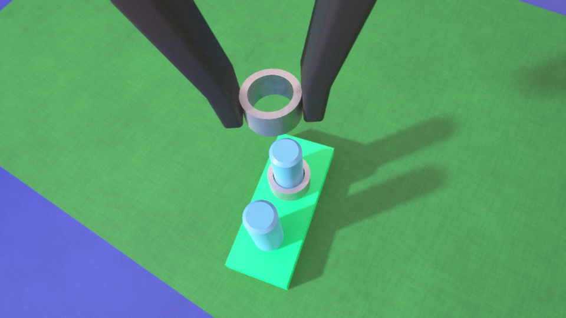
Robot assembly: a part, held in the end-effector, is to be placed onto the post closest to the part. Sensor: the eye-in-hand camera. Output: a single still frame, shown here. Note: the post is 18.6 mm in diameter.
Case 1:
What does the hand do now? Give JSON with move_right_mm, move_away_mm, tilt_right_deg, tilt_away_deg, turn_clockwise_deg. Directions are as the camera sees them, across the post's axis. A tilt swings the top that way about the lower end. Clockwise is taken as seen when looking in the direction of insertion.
{"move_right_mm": 2.8, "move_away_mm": -1.3, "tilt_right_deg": 0, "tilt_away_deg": -4, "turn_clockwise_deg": 0}
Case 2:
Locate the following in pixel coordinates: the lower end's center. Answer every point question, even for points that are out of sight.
[273, 111]
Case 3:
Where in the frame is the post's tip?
[285, 150]
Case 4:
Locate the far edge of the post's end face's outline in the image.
[283, 139]
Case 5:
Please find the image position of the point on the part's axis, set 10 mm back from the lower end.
[271, 98]
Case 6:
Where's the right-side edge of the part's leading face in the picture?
[302, 107]
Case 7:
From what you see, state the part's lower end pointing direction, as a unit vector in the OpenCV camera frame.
[0.08, 0.48, 0.87]
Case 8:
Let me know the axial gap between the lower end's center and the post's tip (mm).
39.5
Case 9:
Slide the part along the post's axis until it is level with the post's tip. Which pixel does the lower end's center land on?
[280, 149]
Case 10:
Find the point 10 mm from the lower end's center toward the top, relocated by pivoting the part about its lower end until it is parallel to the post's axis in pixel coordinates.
[271, 99]
